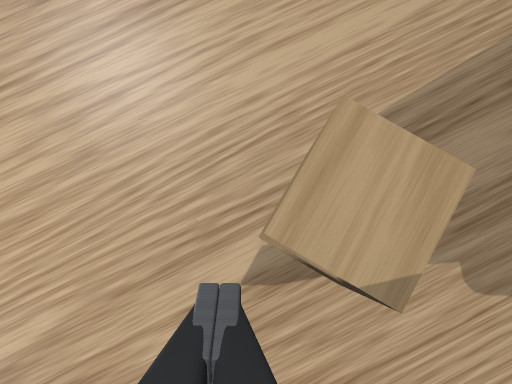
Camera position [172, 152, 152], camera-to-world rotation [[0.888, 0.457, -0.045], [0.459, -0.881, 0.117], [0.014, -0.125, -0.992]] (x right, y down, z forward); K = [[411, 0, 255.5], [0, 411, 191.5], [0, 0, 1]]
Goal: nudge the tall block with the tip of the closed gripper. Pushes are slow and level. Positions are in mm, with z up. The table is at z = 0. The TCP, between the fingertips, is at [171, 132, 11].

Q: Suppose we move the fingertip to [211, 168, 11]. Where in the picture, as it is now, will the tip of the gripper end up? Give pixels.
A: [373, 253]

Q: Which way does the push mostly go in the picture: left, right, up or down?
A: right

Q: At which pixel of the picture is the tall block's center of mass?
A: [339, 212]

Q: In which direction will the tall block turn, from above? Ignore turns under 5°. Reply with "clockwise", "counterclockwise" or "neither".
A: counterclockwise
